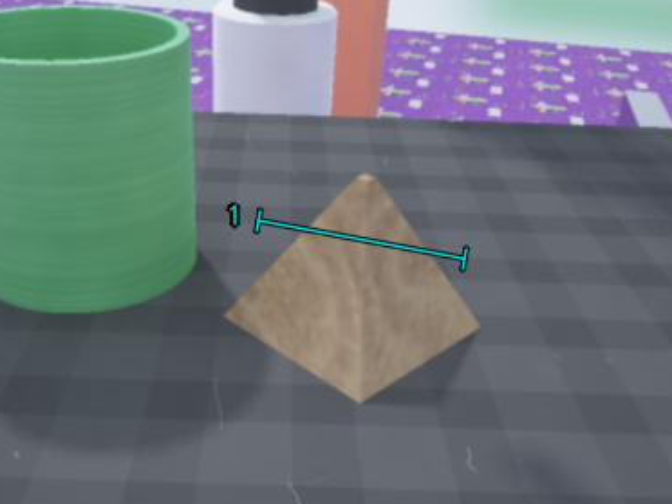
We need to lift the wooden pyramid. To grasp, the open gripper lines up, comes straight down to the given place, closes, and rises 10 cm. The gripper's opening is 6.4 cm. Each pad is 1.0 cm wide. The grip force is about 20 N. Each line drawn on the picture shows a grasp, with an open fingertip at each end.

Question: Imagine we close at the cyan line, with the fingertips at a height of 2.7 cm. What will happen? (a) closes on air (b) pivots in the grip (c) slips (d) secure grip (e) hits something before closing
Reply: c
